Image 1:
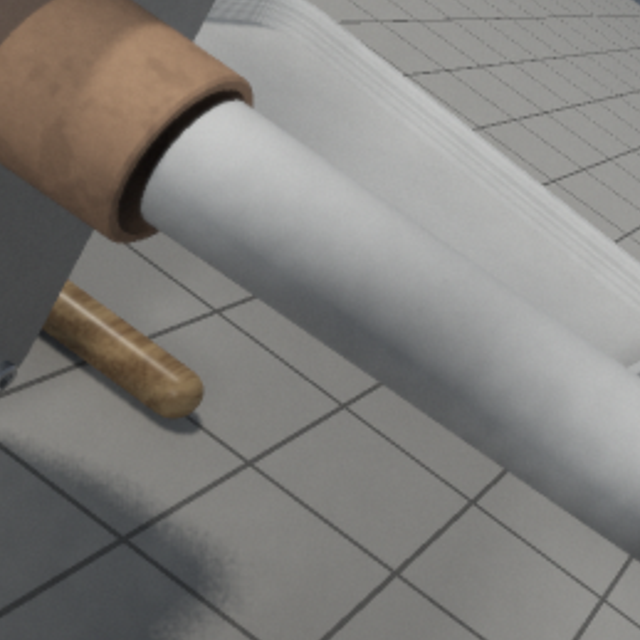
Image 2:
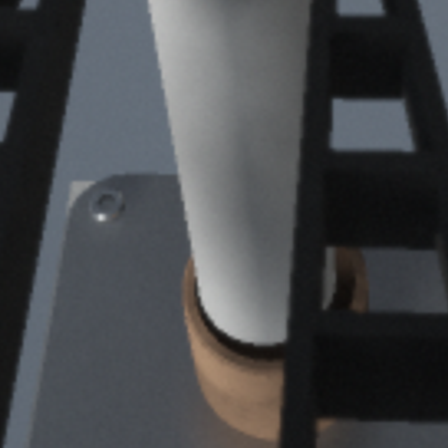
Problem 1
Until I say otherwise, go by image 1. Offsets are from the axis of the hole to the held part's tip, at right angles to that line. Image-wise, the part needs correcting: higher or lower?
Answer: Lower
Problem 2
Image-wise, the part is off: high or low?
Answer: High
